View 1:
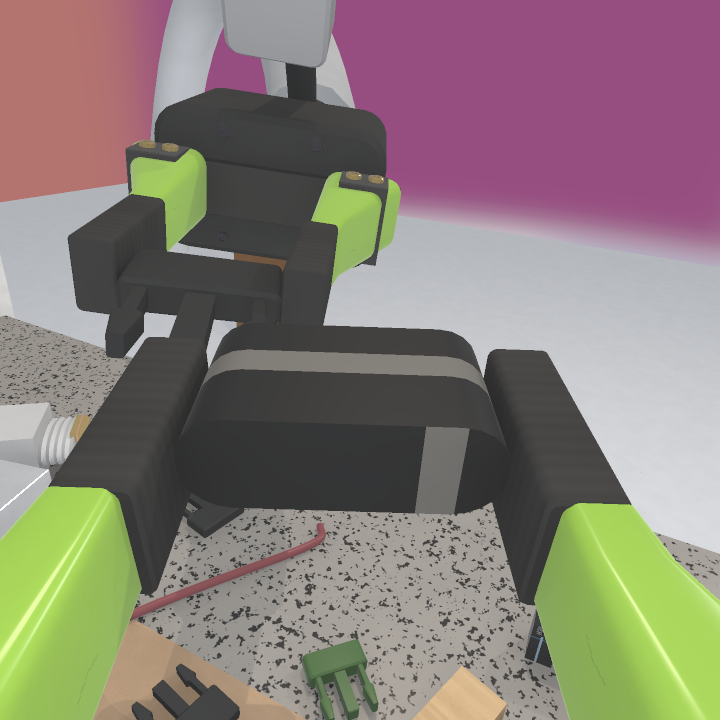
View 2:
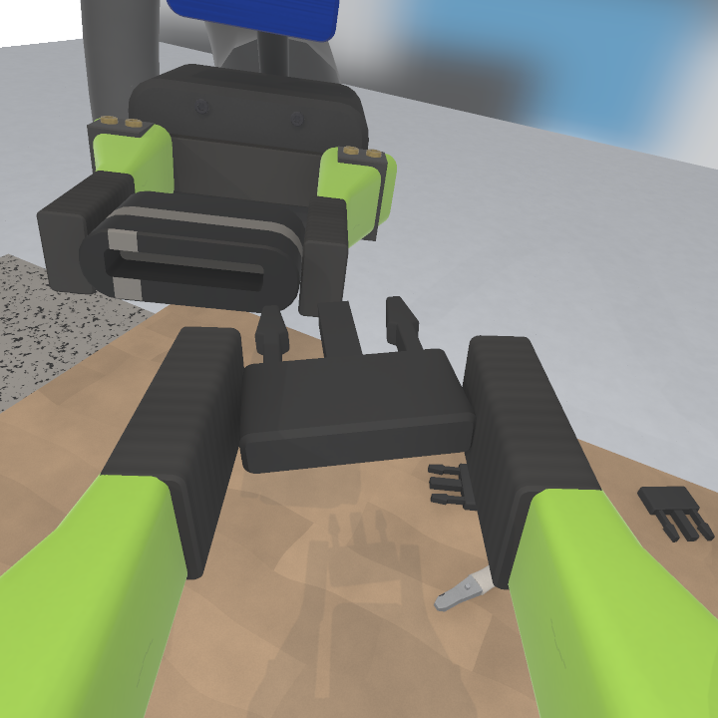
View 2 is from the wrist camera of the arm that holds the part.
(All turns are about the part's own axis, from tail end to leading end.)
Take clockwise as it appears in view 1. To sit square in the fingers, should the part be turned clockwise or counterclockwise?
Counterclockwise
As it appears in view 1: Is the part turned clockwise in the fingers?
Yes
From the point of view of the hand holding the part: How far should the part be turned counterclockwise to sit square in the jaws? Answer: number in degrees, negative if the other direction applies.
-2
